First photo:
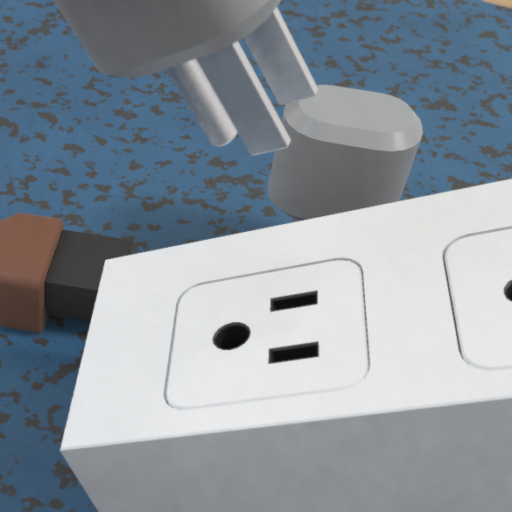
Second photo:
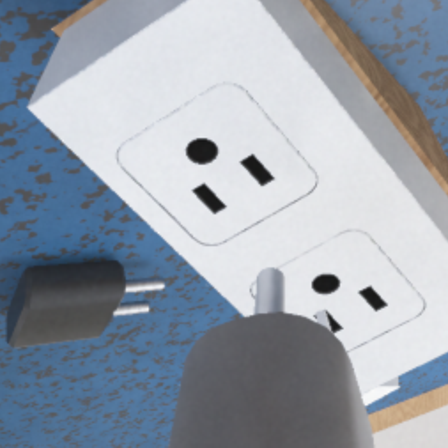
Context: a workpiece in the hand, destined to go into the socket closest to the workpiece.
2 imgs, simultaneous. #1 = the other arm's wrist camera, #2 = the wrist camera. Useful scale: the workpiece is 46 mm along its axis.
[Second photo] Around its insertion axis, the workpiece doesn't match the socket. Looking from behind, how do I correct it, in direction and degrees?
Counter-clockwise by 19°
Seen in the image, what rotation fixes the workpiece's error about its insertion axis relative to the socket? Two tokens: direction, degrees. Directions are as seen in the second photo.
anticlockwise 19
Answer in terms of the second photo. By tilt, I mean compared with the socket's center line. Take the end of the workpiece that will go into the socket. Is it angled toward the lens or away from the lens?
Away from the lens
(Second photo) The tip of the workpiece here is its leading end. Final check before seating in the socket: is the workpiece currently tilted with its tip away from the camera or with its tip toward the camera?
It is tilted with its tip 11° away from the camera.
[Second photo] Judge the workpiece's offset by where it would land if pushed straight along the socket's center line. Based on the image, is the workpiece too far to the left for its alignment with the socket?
No
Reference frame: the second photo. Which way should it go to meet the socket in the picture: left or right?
Left
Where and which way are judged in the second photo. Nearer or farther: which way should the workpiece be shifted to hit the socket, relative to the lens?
Nearer
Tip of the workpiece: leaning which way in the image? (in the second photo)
Right
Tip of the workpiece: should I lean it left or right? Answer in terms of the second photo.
Left.
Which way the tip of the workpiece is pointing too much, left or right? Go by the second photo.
It points too much to the right.
